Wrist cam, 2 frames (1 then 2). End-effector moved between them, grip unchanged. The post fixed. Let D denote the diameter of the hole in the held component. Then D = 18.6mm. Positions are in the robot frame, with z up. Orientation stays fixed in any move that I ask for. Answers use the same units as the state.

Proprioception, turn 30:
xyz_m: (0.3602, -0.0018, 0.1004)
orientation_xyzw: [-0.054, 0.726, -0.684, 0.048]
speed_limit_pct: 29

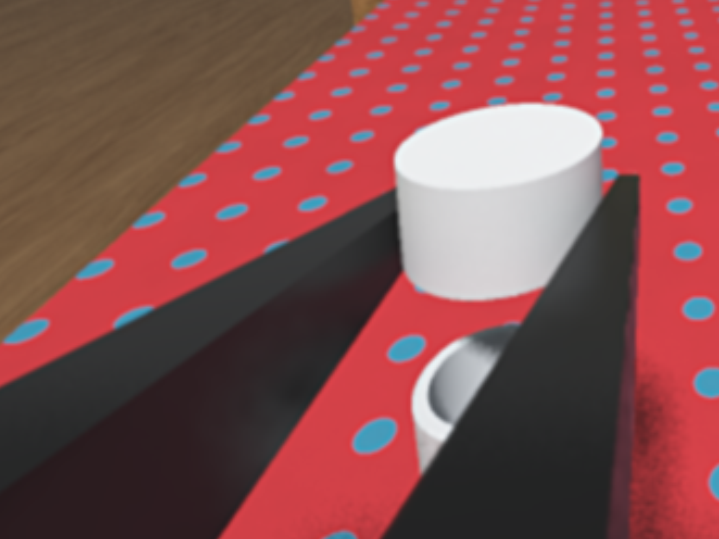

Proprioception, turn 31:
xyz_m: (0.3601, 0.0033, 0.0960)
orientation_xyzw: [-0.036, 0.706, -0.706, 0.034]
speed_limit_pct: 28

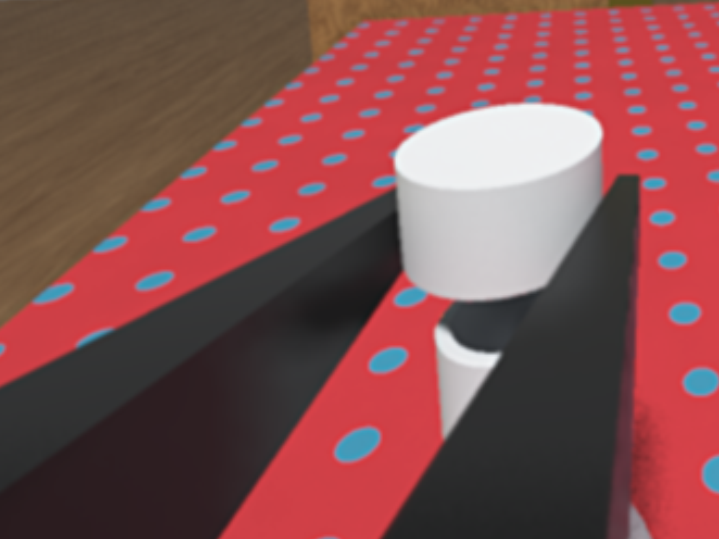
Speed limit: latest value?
28%
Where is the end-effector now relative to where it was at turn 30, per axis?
(-0.0001, 0.0051, -0.0044)
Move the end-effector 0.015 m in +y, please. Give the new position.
(0.3601, 0.0183, 0.0960)
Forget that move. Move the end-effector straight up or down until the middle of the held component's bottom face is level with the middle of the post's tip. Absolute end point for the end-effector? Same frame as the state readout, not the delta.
(0.3601, 0.0033, 0.0862)
